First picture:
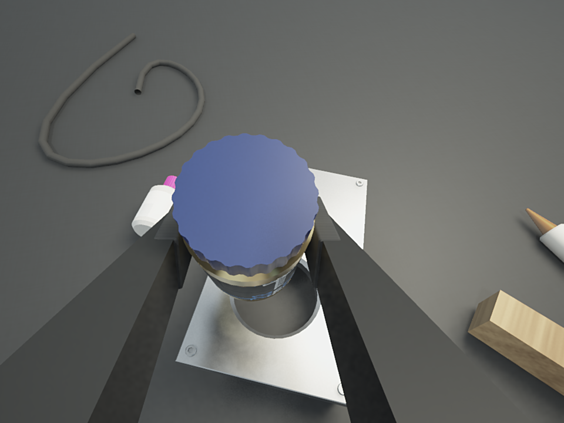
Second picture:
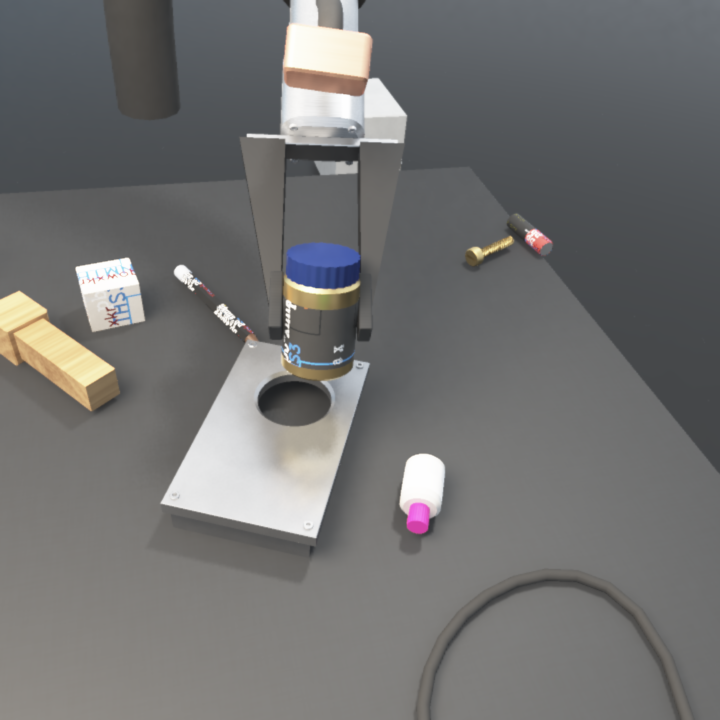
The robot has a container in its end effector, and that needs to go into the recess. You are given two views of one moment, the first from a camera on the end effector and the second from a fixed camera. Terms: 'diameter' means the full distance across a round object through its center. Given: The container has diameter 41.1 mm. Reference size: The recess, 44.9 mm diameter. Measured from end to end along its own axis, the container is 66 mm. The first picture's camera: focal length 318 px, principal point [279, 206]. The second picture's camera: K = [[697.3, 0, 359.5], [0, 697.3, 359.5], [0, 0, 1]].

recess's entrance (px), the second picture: [294, 396]
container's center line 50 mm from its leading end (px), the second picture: [322, 283]

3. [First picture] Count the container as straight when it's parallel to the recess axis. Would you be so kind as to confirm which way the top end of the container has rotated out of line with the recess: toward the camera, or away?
Toward

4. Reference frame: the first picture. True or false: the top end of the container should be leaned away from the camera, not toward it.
True
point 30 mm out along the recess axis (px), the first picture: [280, 265]

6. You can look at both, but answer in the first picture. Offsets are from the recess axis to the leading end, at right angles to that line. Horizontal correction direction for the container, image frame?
right

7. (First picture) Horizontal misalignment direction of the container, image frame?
left
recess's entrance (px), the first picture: [276, 290]

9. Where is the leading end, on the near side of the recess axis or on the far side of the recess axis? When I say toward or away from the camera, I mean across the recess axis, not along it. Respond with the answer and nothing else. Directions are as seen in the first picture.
far side

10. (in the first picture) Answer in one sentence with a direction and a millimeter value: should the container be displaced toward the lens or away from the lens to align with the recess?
It should be displaced 4 mm toward the lens.
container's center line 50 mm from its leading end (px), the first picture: [248, 216]
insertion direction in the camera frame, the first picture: [-0.07, 0.59, 0.80]
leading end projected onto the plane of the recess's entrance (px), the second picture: [315, 402]
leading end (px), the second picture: [317, 365]
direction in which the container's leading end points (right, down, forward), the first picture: [-0.06, 0.38, 0.92]
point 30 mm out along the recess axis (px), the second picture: [295, 359]
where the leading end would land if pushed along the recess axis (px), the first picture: [252, 282]
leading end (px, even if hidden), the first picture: [252, 255]
